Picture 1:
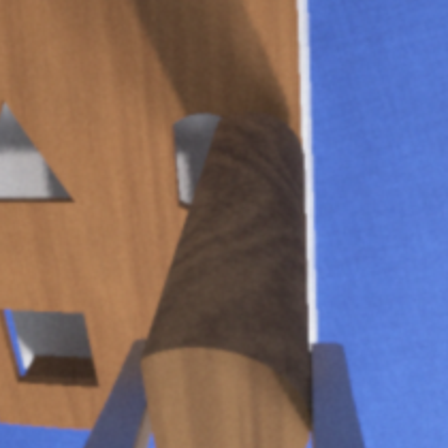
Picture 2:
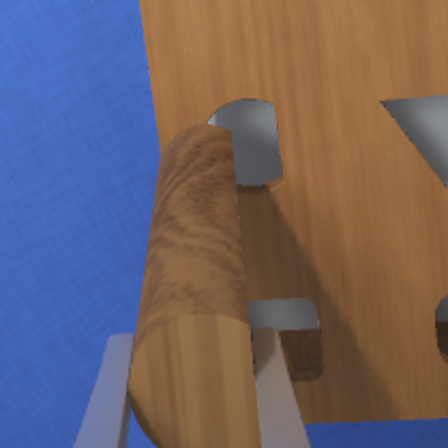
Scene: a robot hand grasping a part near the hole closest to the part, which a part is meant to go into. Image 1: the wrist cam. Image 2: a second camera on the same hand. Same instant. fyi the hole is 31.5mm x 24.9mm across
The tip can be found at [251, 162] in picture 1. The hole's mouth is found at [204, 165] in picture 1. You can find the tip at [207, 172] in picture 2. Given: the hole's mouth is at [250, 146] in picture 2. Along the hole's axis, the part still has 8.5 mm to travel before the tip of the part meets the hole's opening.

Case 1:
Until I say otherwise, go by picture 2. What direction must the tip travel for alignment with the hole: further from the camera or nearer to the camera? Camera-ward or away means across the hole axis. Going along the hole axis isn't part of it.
Nearer
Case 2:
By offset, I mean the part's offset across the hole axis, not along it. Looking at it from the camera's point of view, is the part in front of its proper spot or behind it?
behind
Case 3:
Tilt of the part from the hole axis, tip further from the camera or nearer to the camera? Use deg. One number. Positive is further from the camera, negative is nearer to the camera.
3
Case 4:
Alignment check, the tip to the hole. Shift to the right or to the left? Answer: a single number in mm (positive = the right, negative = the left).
13.9
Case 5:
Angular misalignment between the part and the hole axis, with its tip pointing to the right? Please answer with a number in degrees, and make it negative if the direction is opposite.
-1
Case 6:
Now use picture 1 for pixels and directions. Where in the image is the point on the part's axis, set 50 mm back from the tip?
[236, 251]
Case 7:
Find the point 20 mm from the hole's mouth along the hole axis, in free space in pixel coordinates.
[197, 190]
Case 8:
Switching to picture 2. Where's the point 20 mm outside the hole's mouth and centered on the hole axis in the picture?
[252, 175]
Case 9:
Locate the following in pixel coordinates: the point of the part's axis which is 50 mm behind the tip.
[207, 251]
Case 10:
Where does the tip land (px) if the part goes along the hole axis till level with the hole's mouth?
[207, 160]
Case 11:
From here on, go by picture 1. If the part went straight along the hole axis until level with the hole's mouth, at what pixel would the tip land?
[252, 152]
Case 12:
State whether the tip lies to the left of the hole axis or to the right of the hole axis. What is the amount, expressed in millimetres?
Right, 13.0 mm
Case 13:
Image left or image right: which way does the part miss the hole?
Image right
